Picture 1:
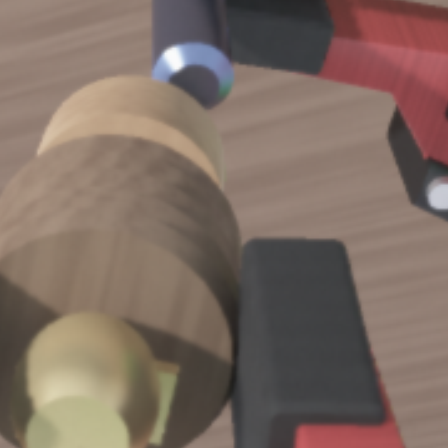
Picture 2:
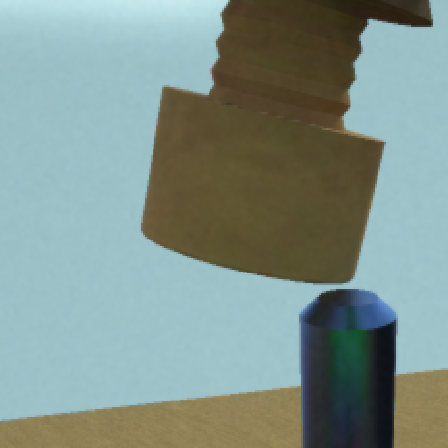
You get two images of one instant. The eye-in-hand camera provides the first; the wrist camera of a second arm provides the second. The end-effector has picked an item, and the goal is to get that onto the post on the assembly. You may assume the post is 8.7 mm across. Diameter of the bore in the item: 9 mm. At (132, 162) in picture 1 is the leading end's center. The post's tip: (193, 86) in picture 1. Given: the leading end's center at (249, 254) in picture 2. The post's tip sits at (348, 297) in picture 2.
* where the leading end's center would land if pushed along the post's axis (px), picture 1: (132, 148)
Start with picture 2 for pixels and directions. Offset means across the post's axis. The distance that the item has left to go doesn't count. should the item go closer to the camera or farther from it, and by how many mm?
closer to the camera, 5.3 mm
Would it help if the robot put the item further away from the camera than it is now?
No
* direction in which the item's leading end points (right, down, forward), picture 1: [0.06, -0.31, 0.95]
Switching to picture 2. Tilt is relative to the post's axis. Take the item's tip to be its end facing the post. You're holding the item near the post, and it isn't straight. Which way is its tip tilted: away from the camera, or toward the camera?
toward
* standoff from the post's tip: 2.5 mm
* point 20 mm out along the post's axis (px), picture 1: (200, 200)
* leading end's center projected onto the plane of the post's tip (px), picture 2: (250, 281)
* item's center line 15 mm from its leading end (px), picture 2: (282, 84)
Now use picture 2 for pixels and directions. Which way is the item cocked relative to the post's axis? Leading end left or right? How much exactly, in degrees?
13° left
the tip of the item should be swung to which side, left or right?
right
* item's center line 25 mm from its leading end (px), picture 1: (112, 265)
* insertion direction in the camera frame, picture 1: [0.00, -0.52, 0.85]
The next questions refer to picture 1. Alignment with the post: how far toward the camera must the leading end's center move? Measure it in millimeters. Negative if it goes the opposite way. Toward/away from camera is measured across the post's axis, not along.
7.9
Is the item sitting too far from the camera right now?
Yes
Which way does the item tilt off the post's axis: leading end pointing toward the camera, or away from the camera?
away
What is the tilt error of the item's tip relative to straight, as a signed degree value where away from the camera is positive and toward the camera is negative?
+14°
